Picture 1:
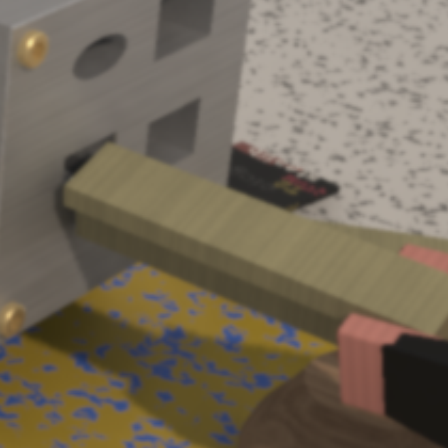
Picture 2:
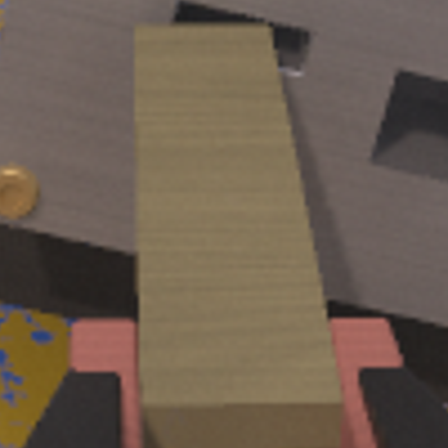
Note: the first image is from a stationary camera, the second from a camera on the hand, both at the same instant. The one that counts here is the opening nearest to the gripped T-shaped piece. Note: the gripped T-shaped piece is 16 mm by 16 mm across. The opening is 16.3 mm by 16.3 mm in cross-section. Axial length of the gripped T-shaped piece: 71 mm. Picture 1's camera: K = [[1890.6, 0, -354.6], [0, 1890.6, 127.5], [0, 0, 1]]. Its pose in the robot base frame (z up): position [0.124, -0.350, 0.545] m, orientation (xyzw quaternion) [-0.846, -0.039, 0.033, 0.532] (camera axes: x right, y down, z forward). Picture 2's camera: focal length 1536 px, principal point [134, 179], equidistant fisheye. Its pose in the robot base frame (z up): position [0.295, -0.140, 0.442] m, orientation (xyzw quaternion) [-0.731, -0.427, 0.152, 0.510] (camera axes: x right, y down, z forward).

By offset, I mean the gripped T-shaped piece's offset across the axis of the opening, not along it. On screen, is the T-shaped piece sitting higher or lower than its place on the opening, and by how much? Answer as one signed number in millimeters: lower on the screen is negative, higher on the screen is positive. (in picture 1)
-2.4 mm
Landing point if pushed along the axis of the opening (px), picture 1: [77, 192]
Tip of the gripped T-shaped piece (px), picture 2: [200, 84]
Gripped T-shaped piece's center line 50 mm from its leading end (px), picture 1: [331, 295]
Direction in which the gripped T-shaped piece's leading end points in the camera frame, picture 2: [-0.01, -0.51, 0.86]
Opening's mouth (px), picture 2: [229, 79]
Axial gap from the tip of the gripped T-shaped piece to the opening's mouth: 1.8 mm
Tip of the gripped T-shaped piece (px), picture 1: [84, 195]
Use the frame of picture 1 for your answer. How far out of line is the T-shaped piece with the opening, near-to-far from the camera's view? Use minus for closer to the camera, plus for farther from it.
-2.5 mm
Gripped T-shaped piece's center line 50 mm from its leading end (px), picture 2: [224, 330]
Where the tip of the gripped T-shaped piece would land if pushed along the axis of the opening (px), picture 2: [201, 78]
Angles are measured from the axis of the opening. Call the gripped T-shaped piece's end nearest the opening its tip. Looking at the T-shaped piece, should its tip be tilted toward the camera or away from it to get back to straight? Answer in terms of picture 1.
away
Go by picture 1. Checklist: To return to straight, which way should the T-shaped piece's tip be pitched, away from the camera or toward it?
The tip should be pitched 7° away from the camera.
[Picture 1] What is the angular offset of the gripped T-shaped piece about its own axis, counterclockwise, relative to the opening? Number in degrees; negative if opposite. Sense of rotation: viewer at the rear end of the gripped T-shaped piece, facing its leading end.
12
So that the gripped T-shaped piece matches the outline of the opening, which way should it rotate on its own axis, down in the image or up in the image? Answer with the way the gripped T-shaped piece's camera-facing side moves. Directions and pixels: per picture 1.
Up
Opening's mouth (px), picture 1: [87, 183]
